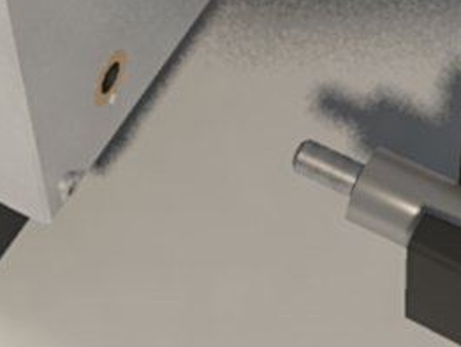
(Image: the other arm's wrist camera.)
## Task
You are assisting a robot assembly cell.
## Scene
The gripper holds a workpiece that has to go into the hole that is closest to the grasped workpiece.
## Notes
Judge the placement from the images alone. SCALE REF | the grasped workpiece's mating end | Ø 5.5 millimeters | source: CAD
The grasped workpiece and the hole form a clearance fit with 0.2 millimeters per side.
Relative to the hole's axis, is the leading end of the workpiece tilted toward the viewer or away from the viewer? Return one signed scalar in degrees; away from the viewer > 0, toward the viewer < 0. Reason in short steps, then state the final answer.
Leading end at (297, 153)
10 mm back along its center line: (357, 180)
If it were straight, that would be at (357, 180)
The difference has a component of 0.0 px away from the viewer
At about 1.11 px/mm, that's 0.0 / 1.11 = 0.0 mm
Its back end leans asin(0.0 / 10) = 0° that way
Final answer: 0

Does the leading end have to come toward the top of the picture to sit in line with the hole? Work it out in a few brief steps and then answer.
Leading end at (297, 153), hole at (110, 77)
Gap along the axis ≈ 33.7 mm
Pushed straight in, it lands at (109, 65)
Its miss has a component of 10.9 px toward the top of the picture
Scale that way ≈ 6.27 px/mm
Offset = 10.9 / 6.27 = 1.7 mm
Final answer: no

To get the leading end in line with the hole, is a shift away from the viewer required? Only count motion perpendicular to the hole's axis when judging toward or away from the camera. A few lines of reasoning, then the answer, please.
Leading end at (297, 153), hole at (110, 77)
Gap along the axis ≈ 33.7 mm
Pushed straight in, it lands at (109, 65)
Its miss has a component of 6.2 px toward the viewer
Scale that way ≈ 2.2 px/mm
Offset = 6.2 / 2.2 = 2.8 mm
Final answer: yes
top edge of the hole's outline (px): (117, 61)
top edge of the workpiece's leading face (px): (303, 141)
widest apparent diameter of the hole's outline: 36 px
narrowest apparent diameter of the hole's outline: 13 px
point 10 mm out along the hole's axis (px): (163, 102)
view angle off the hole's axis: 70°
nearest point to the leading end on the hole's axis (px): (296, 165)
